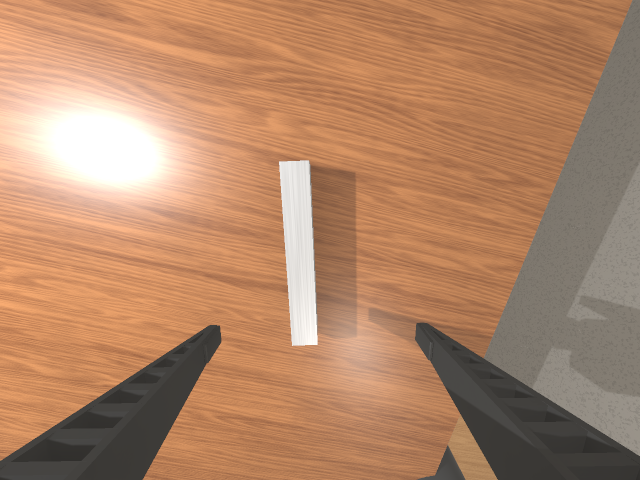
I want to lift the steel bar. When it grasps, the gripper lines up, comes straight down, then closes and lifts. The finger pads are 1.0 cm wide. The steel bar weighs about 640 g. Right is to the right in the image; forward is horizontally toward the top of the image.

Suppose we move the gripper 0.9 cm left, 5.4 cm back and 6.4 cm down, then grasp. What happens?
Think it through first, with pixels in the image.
Open fingertips: (245, 347) and (367, 345)
Their height above the table: 2.0 cm
Way in: clear.
Between the pads: nothing. They close 0.3 cm to the side of it.
Answer: The fingers miss it, and close on air.
